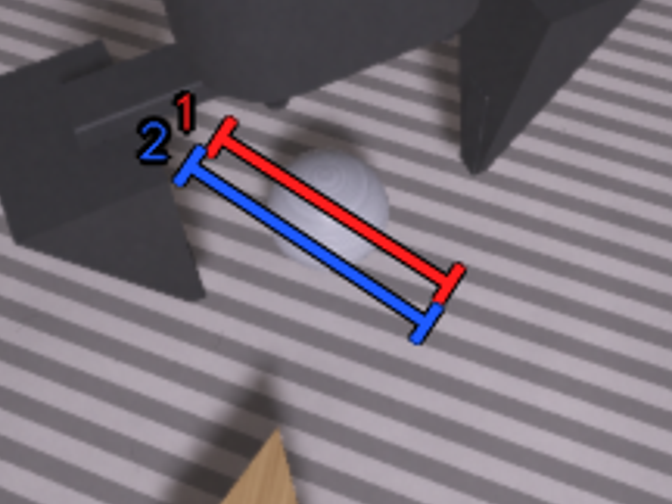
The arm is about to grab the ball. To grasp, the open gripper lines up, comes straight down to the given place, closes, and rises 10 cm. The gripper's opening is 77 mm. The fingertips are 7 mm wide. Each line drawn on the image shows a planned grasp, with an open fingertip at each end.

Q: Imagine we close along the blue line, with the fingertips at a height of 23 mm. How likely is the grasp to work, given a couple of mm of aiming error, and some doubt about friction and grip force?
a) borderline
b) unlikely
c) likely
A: b
